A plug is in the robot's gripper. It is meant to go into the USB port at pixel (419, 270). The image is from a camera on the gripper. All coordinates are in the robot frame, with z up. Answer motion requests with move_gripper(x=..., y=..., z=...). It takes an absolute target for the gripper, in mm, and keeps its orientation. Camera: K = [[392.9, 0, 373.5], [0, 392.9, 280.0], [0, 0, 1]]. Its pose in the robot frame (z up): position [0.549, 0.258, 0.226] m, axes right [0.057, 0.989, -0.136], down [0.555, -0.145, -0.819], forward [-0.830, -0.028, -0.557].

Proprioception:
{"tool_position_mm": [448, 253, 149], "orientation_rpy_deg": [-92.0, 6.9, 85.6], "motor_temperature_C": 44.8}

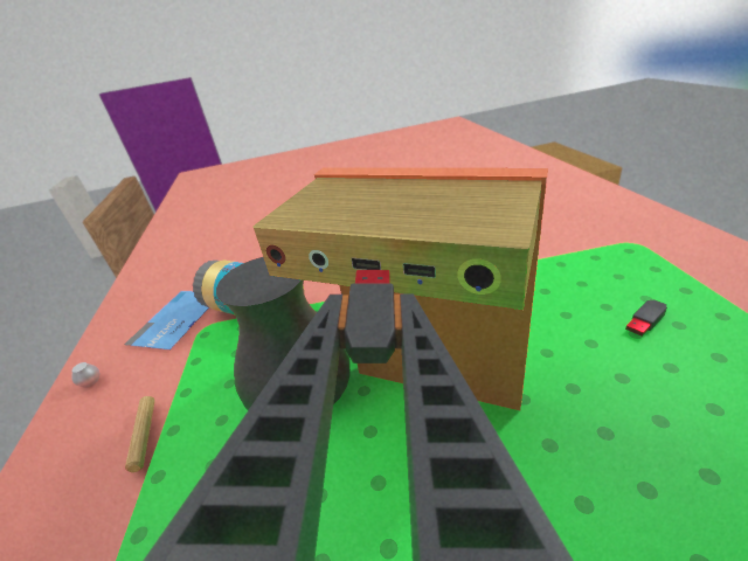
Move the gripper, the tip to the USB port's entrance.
move_gripper(x=442, y=271, z=144)

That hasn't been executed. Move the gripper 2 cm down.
move_gripper(x=448, y=253, z=129)
